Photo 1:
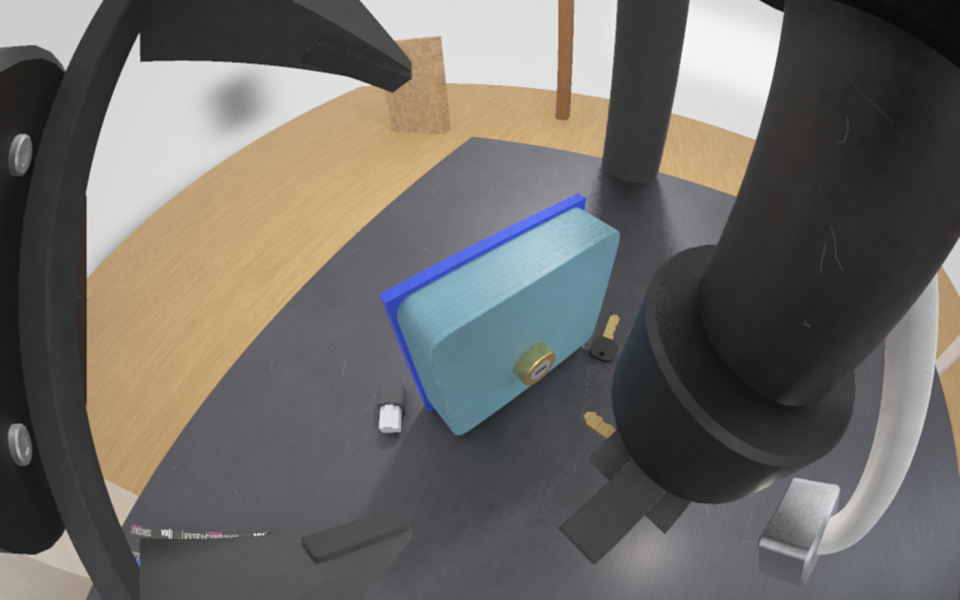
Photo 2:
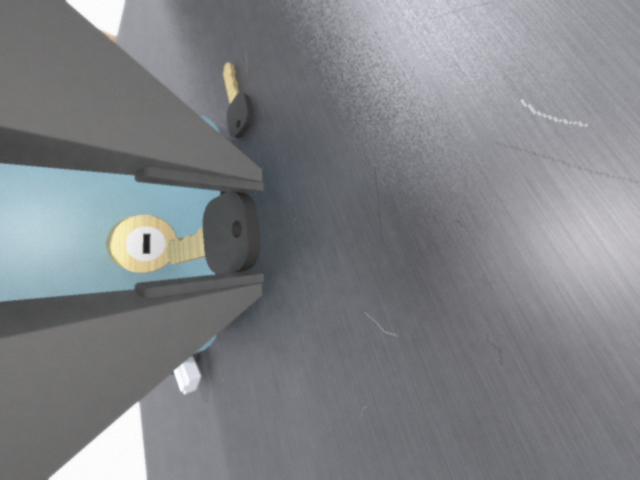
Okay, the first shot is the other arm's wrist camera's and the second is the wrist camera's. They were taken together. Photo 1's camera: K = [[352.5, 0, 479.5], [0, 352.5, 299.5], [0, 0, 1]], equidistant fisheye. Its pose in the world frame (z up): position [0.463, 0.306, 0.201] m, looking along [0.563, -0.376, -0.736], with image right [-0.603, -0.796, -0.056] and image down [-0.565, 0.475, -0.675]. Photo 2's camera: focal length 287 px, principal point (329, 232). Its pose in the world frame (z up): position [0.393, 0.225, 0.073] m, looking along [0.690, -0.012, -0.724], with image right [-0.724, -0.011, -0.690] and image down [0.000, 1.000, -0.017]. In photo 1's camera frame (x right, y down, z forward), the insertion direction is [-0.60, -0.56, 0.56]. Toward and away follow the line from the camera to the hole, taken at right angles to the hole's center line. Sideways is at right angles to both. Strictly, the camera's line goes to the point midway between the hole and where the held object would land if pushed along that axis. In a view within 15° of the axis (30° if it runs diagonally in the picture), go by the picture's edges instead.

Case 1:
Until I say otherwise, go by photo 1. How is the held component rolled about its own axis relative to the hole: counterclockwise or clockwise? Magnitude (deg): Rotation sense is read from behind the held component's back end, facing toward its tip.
Counterclockwise, 1°
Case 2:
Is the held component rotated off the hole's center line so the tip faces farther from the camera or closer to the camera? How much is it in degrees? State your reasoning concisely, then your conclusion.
If it were straight, the held component would be seen about 81° from end-on
It's seen about 90° from end-on
Its back end leans 90 - 81 = 9° farther from the camera, so its tip points closer to the camera
Final answer: Closer, 9°
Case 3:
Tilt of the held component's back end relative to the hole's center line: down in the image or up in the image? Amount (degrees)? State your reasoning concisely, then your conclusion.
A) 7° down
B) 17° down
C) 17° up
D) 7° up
Tip at (585, 414)
10 mm back along its center line: (601, 426)
If it were straight, that would be at (599, 428)
The difference has a component of 2.7 px up in the image
At about 2.08 px/mm, that's 2.7 / 2.08 = 1.3 mm
Its back end leans asin(1.3 / 10) = 7° that way, so its tip points down in the image
Final answer: D
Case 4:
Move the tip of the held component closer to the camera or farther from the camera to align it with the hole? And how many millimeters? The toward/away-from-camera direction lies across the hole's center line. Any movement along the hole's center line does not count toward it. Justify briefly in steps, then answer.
Photo 1: tip at (585, 414), hole at (540, 369)
Photo 2: tip at (170, 252), hole at (146, 243)
Let g be the gap along the axis, d the offset away from photo 1's camera, and s the offset downward in photo 1
s ≈ 0.8 mm
In photo 1 it looks 31.5 mm out along the axis: 0.94 g + 0.33 d = 31.5
In photo 2 it looks 6.7 mm out along the axis: 0.24 g + 0.82 d + 0.52 s = 6.7
Solving: g = 34.3 mm, d = -2.4 mm
Final answer: Farther, 2.4 mm
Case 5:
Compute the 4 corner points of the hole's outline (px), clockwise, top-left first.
(535, 372), (546, 364), (546, 367), (534, 375)
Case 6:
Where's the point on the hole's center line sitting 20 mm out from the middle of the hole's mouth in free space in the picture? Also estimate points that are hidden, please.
(567, 395)
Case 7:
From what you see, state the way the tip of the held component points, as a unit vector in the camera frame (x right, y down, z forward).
[-0.74, -0.52, 0.42]
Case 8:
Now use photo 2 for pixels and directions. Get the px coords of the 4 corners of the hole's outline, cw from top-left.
(142, 233), (150, 233), (150, 253), (142, 254)
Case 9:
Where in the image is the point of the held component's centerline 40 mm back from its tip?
(245, 228)
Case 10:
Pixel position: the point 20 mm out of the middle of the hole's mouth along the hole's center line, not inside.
(162, 245)
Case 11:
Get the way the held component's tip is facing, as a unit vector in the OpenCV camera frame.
[-0.77, 0.18, 0.61]
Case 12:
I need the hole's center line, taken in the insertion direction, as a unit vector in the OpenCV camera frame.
[-0.72, 0.00, 0.69]
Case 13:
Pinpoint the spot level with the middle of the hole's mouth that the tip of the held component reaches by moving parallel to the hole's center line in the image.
(141, 248)
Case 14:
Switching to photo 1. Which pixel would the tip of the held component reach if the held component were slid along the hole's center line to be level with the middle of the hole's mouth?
(538, 370)
